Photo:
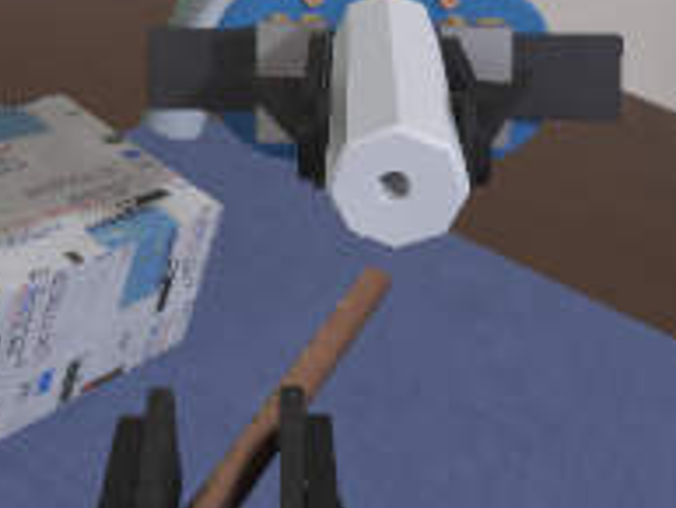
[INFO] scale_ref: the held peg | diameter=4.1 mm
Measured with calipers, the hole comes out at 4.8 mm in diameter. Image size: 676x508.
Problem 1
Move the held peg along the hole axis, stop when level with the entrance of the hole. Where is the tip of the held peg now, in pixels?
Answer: (373,188)

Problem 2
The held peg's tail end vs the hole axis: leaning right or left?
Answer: Left

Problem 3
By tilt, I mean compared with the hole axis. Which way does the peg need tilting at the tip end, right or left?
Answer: Left

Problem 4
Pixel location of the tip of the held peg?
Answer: (376,280)

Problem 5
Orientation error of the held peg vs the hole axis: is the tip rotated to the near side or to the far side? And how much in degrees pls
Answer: 5° to the far side

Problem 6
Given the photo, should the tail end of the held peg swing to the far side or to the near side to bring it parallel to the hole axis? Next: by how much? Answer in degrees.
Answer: 5° to the far side

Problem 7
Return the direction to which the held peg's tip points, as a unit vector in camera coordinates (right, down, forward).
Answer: [0.46, -0.29, 0.84]

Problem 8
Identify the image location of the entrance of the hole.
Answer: (393,187)

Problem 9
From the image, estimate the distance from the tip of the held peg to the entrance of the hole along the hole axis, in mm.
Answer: 22.6

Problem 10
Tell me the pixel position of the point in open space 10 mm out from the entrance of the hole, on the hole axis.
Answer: (395,224)

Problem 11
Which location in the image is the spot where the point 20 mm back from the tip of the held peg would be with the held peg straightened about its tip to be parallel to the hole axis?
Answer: (379,395)

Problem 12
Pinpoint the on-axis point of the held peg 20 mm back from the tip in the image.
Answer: (309,374)

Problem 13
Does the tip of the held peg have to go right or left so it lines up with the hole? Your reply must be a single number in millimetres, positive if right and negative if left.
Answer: 3.1

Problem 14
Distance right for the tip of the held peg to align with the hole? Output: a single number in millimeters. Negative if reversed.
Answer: 3.1
